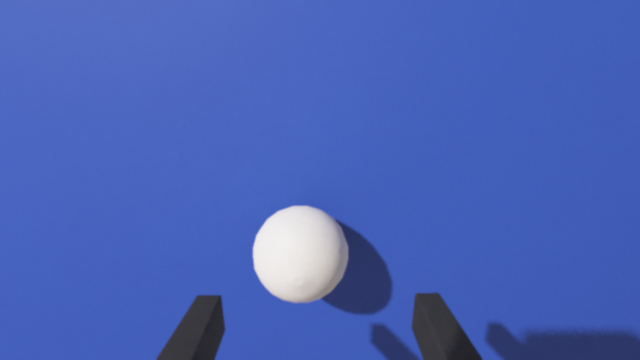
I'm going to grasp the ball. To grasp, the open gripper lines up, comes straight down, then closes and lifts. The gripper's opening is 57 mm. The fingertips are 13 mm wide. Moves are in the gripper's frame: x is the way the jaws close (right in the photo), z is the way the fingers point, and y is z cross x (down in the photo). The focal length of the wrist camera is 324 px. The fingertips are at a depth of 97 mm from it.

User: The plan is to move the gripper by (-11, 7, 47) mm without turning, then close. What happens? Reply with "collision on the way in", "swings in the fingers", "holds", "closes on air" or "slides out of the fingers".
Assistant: holds

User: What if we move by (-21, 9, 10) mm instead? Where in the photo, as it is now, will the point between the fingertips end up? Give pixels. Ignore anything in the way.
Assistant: (256, 316)

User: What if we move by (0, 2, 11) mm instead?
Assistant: (318, 294)

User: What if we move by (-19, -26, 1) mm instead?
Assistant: (248, 233)

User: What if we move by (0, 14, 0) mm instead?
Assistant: (317, 349)

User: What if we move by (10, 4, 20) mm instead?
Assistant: (346, 284)
